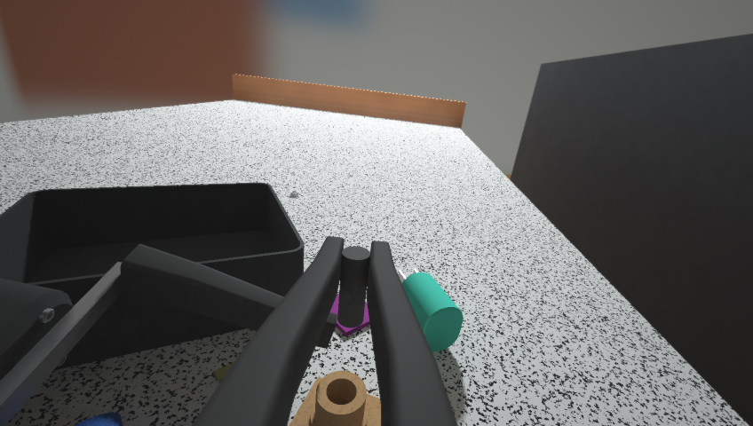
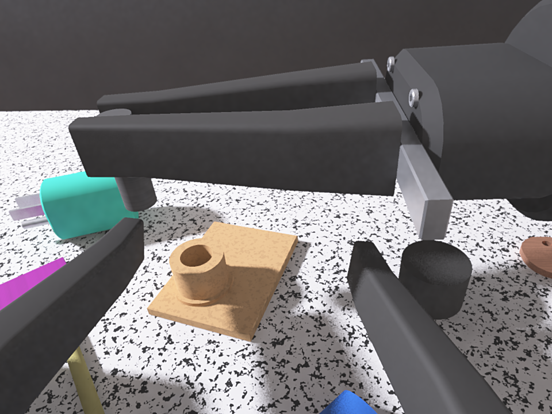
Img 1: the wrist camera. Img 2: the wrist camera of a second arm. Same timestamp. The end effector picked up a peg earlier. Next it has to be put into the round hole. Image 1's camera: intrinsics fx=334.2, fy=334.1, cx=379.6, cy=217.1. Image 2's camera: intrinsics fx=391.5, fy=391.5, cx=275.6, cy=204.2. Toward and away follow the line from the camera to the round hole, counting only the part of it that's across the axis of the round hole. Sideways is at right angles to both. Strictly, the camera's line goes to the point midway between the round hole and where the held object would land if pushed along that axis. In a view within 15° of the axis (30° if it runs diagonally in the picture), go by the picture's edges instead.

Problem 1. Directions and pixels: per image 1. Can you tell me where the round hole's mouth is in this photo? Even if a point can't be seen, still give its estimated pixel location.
(341, 391)
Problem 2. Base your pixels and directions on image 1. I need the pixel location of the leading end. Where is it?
(350, 318)
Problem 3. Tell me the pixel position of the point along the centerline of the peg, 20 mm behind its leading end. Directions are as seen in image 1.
(353, 284)
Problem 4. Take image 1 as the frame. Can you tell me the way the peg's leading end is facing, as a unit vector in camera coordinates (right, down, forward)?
[-0.10, 0.92, 0.38]
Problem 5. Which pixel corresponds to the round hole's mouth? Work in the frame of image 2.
(196, 255)
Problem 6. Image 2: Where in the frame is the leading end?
(141, 202)
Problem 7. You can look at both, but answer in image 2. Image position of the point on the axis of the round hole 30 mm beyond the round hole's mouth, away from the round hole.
(182, 198)
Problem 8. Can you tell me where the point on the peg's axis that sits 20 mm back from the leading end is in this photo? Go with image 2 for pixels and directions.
(126, 158)
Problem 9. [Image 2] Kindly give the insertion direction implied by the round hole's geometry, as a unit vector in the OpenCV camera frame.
[0.07, 0.82, 0.57]
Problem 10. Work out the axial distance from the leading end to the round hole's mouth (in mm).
28.3 mm
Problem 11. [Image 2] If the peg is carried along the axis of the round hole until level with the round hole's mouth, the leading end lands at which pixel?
(158, 255)
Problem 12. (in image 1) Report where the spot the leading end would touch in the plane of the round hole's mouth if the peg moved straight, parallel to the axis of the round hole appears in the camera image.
(346, 362)
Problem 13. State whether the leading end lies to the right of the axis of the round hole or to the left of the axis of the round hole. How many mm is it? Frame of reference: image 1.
Right, 1.1 mm
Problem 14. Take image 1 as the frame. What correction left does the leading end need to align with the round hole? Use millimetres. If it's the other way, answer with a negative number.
1.1
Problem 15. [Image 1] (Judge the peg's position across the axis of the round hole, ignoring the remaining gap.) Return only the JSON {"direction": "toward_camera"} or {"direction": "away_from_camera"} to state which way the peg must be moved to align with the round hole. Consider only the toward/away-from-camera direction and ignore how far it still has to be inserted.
{"direction": "toward_camera"}
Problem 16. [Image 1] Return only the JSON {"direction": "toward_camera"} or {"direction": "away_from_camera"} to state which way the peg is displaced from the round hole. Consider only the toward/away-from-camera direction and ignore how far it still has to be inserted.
{"direction": "away_from_camera"}
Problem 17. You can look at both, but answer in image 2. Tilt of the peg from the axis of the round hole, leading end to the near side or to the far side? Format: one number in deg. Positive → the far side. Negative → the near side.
0
